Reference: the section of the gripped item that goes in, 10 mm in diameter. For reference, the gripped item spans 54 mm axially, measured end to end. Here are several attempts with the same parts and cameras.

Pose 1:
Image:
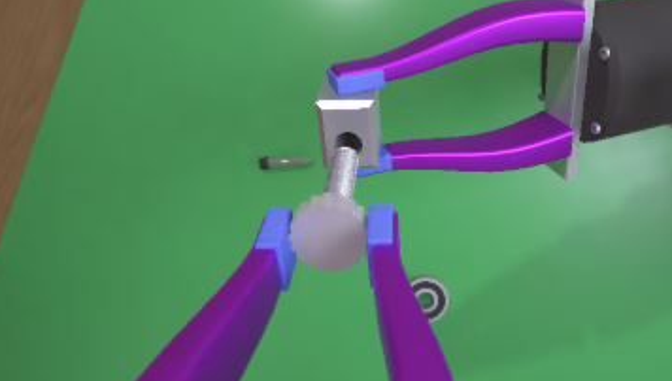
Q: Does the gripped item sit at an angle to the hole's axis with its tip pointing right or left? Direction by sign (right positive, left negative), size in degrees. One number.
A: 0.0
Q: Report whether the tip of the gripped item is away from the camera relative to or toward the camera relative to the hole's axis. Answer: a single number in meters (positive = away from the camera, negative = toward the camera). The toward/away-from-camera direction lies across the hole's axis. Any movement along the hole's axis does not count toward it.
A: 0.0000
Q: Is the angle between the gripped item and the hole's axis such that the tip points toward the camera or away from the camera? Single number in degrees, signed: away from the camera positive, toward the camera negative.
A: 0.0
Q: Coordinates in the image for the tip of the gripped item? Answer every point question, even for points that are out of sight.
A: (345, 158)
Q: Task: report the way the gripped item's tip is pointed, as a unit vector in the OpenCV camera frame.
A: [0.01, -0.52, 0.86]

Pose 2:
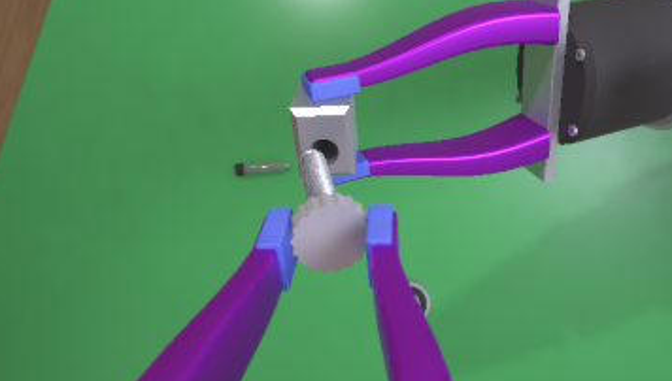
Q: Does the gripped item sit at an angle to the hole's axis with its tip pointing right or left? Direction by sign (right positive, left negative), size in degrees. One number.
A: -11.3
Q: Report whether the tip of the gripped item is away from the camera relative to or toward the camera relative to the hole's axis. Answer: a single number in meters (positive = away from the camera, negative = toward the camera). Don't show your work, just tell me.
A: 0.0010
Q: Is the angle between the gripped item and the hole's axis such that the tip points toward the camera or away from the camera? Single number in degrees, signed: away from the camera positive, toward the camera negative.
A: 3.5
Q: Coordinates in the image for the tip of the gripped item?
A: (312, 161)
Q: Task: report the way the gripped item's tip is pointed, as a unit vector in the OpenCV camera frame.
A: [-0.24, -0.49, 0.84]

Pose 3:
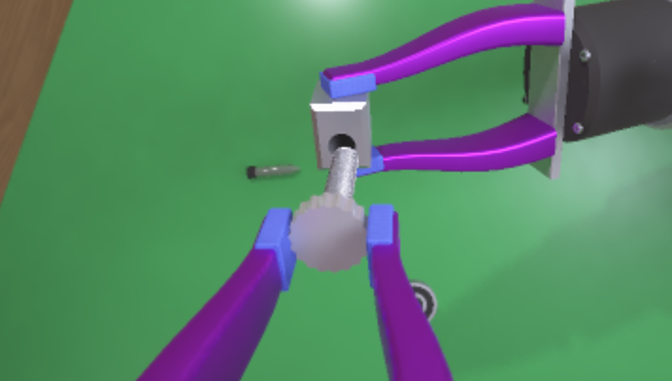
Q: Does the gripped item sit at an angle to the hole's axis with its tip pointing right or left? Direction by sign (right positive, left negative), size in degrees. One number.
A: 1.9
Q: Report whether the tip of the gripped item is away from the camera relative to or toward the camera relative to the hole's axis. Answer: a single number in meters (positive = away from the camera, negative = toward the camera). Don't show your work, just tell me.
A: -0.0033
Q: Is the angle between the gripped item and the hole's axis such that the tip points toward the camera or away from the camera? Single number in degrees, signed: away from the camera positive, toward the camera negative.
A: -1.7
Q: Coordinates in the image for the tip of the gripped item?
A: (345, 158)
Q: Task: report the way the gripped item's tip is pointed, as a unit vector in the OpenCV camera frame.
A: [0.01, -0.52, 0.86]
